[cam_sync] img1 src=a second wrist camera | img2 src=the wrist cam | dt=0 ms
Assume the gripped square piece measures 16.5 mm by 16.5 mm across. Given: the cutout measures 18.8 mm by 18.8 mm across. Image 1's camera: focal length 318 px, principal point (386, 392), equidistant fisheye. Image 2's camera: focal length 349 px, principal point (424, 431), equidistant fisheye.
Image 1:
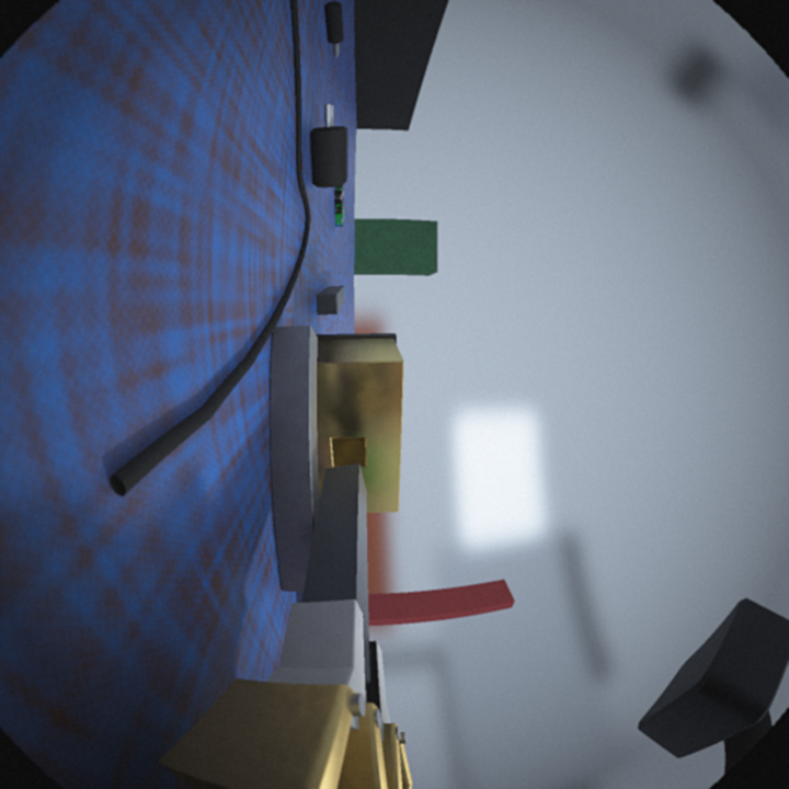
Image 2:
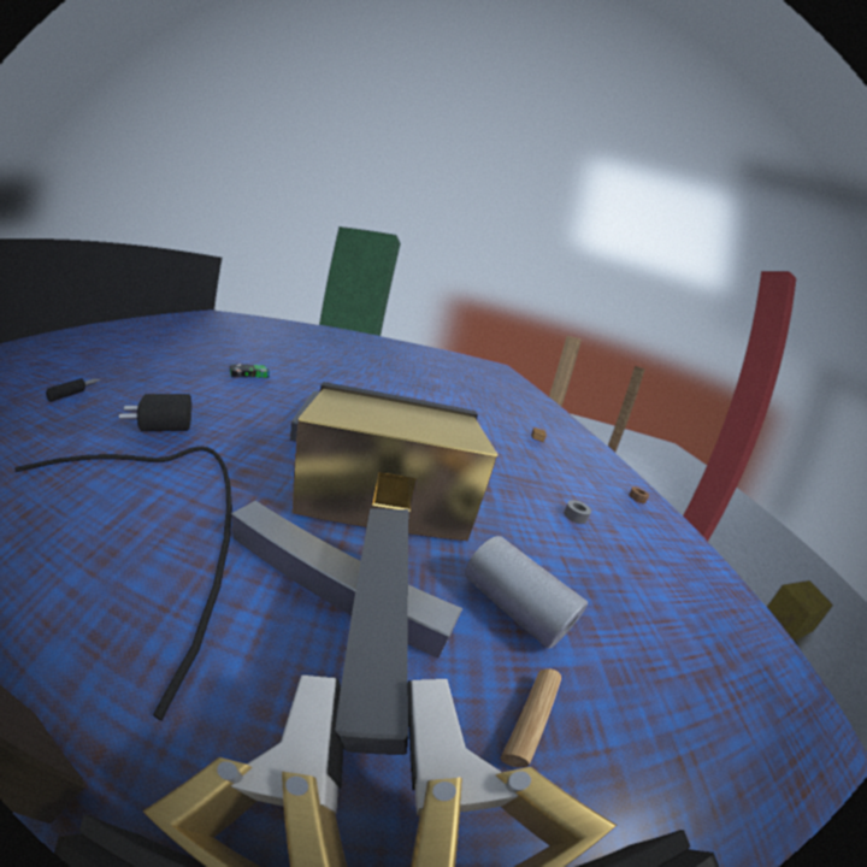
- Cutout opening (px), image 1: (348, 453)
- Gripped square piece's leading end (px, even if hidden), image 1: (346, 479)
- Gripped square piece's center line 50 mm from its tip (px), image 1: (340, 554)
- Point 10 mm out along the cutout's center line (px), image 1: (348, 462)
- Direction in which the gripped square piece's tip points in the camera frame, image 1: [-0.06, -0.32, 0.94]
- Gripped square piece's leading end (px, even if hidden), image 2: (389, 523)
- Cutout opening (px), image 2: (394, 492)
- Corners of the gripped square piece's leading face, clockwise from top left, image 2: (372, 509), (406, 510), (406, 536), (373, 535)
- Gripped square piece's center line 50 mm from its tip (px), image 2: (382, 609)
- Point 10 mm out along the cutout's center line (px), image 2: (394, 502)
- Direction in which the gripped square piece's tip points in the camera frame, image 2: [-0.03, -0.36, 0.93]
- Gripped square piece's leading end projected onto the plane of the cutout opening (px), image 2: (390, 491)
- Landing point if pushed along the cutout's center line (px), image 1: (348, 449)
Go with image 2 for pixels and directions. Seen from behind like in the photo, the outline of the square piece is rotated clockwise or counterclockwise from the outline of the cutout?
counterclockwise
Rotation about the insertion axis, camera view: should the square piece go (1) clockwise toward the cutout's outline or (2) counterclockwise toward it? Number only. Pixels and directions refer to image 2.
1
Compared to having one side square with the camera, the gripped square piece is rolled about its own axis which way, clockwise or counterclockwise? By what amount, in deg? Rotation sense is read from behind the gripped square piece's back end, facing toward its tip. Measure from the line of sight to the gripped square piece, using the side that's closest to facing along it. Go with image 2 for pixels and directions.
Counterclockwise, 5°
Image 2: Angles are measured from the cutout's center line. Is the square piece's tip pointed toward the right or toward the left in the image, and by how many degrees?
Toward the right, 2°
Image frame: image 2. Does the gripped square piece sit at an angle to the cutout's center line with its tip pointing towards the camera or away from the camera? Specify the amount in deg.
0°
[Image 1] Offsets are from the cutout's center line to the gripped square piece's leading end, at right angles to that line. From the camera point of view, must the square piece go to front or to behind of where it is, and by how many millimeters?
To behind, 2.2 mm
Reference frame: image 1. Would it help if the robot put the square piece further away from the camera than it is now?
Yes
